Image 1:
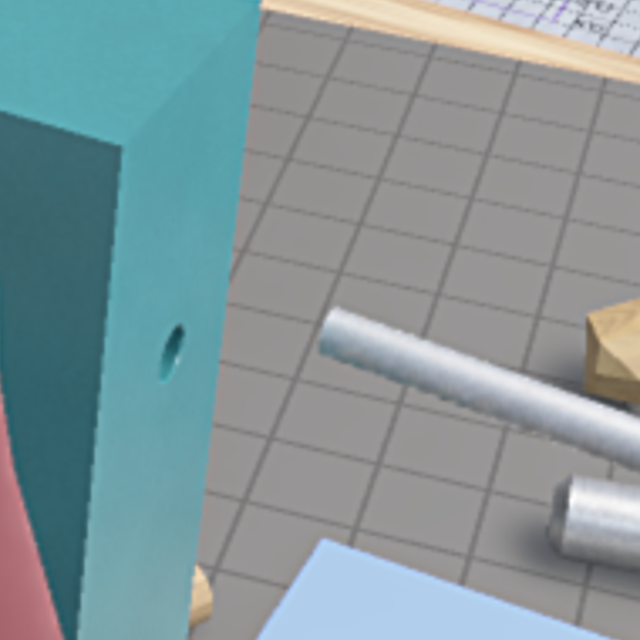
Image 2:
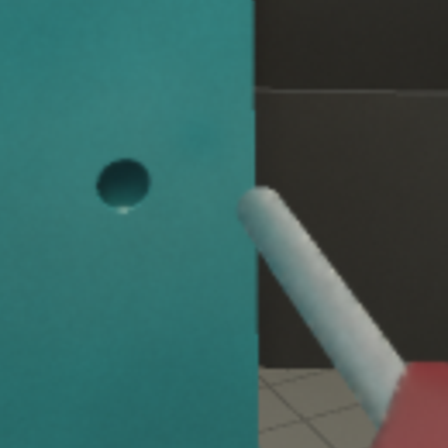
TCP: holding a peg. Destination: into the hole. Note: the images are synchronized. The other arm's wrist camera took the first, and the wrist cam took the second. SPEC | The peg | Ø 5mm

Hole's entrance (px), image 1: (171, 353)
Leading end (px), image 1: (327, 330)
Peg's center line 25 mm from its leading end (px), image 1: (566, 418)
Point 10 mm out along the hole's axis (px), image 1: (266, 384)
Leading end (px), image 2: (259, 208)
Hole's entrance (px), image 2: (124, 185)
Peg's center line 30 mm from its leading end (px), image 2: (348, 335)
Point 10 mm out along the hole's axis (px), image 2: (145, 216)
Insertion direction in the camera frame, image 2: [-0.44, -0.32, 0.84]
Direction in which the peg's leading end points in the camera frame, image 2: [-0.40, -0.36, 0.84]
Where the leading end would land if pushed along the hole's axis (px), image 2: (227, 172)
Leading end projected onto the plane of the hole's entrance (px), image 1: (217, 296)
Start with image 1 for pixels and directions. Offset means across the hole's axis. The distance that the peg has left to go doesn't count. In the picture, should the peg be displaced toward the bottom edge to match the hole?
Yes
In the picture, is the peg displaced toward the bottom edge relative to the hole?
No
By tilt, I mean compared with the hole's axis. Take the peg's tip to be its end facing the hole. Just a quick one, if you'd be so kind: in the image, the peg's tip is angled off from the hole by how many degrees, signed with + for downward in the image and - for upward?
-2.9°
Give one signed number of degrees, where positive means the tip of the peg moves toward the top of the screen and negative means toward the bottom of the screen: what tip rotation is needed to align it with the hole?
-2.9
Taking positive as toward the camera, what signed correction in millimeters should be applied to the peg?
+9.6 mm
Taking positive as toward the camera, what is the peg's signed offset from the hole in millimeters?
-9.6 mm
